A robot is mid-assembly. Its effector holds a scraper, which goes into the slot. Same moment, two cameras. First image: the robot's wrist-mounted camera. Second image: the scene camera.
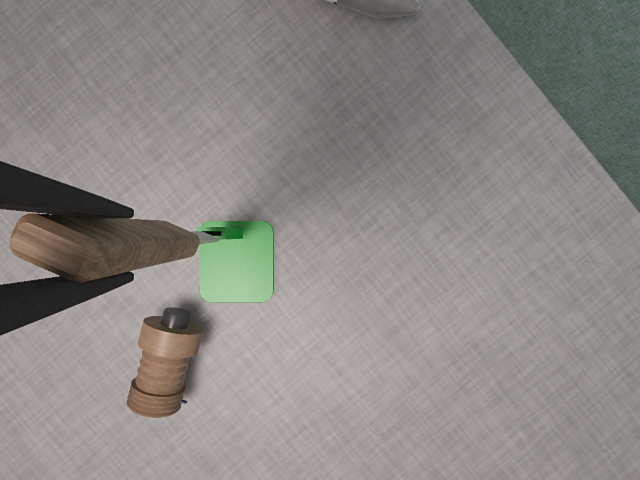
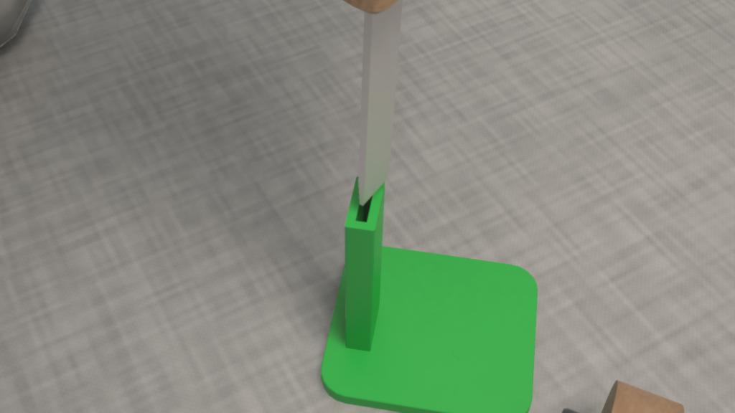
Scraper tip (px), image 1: [211, 236]
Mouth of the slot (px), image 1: [211, 233]
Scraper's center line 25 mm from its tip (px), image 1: [198, 237]
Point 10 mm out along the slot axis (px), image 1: [206, 233]
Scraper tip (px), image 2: [373, 191]
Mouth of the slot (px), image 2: [365, 202]
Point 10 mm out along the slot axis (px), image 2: [365, 174]
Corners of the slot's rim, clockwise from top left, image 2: [364, 183], [375, 185], [366, 222], [355, 220]
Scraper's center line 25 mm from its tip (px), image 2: [377, 113]
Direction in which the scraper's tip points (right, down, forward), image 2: [-0.03, 0.65, 0.76]
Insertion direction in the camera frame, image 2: [-0.02, 0.65, 0.76]
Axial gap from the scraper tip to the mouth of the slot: 0.3 cm
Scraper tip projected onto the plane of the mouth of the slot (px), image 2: [373, 200]
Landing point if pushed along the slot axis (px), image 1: [213, 236]
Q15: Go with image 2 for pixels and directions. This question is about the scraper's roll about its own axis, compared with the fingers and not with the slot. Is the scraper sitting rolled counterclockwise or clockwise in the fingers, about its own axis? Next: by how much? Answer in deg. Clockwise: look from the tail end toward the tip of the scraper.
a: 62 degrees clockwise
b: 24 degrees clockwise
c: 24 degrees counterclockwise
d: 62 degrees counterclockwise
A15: b
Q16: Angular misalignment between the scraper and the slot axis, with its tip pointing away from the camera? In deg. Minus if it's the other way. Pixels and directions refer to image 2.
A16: 0
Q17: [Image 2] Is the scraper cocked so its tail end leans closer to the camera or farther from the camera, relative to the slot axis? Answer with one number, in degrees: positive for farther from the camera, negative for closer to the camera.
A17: 0
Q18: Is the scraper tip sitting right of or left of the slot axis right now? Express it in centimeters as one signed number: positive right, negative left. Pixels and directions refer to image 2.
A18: +0.2
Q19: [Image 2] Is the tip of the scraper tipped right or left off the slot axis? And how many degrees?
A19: 1 degree left
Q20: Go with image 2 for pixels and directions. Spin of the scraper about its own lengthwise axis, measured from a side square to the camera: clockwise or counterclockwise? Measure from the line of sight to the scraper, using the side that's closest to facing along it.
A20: Clockwise
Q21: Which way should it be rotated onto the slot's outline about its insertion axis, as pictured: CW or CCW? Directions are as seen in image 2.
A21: CCW
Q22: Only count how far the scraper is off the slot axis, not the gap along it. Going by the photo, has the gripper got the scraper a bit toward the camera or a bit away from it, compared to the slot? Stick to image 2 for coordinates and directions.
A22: A bit away from the camera, 1 mm.
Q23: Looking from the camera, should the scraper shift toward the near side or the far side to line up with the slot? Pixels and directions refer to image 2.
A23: Near side
